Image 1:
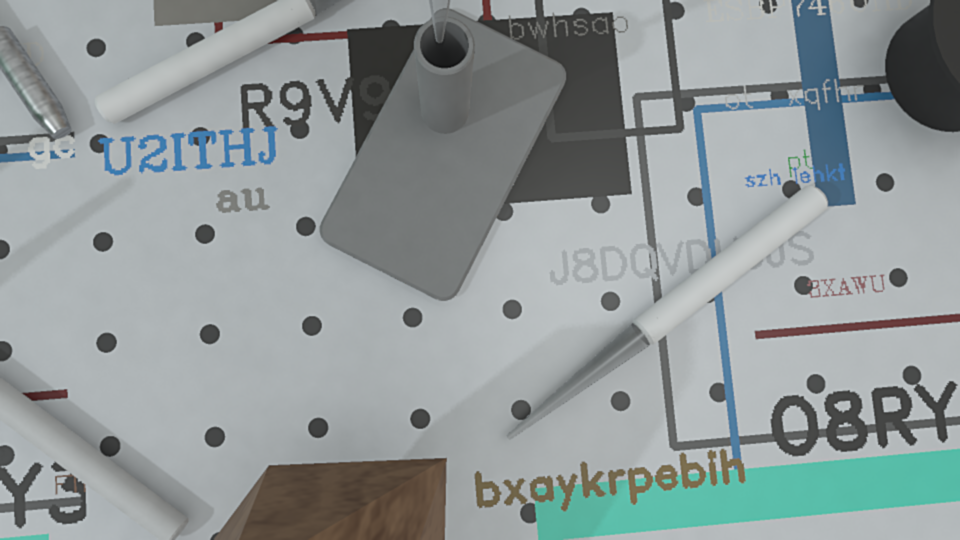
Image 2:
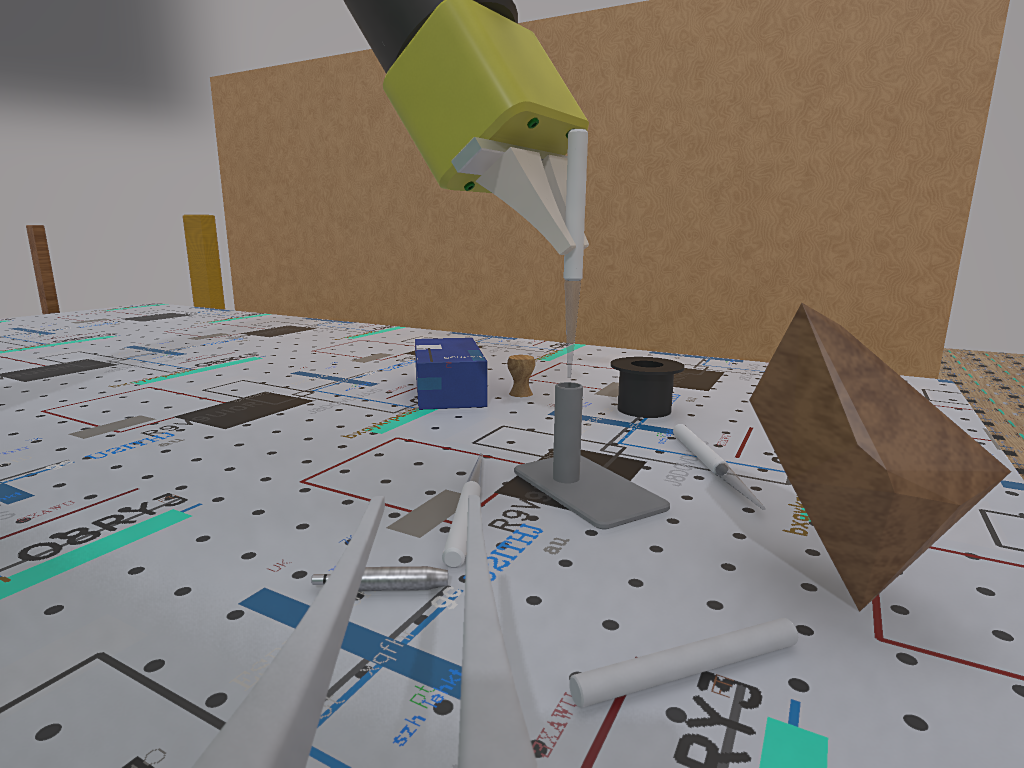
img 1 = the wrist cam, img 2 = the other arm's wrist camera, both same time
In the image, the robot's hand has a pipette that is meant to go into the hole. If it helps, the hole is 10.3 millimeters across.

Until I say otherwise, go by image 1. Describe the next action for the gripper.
It's lined up and straight, so push it straight in.
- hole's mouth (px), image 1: (444, 44)
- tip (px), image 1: (439, 39)
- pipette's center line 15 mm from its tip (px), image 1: (439, 7)
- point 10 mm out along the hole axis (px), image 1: (444, 25)
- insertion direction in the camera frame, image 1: [-0.04, 0.11, 0.99]
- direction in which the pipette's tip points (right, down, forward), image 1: [-0.05, 0.11, 0.99]
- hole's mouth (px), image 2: (569, 385)
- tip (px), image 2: (569, 377)
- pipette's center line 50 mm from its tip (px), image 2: (573, 265)
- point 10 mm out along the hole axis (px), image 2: (569, 364)
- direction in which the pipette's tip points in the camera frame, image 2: [-0.01, 0.97, 0.24]
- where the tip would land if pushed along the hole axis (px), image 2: (569, 385)
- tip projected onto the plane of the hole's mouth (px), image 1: (439, 46)
